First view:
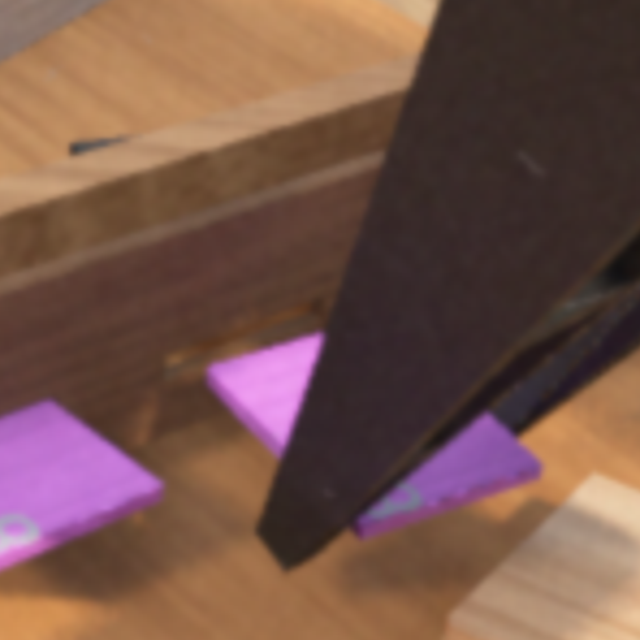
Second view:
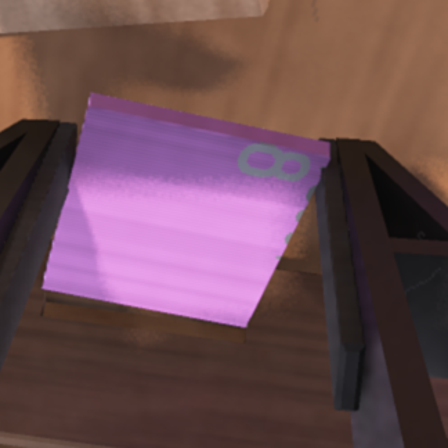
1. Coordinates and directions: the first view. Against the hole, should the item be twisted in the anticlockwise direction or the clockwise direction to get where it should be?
clockwise
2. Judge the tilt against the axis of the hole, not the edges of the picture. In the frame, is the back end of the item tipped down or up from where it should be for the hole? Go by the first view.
down
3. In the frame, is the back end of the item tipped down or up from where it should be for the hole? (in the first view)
down
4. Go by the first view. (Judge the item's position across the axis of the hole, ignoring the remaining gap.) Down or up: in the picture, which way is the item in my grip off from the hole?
up
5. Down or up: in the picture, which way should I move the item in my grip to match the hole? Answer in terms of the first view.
down
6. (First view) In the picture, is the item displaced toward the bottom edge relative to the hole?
No
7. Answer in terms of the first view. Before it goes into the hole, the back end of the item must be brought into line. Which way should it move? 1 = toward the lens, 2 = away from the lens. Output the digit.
2
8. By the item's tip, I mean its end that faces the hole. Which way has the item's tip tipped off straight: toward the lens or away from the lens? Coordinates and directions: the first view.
Away from the lens, by 6°.
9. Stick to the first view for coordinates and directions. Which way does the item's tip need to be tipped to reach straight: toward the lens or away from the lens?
Toward the lens, by 6°.
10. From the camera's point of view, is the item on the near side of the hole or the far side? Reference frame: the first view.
The near side.
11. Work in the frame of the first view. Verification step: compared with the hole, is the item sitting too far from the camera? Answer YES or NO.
NO
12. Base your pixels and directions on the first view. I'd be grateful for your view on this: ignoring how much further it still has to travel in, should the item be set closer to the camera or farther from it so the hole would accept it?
farther
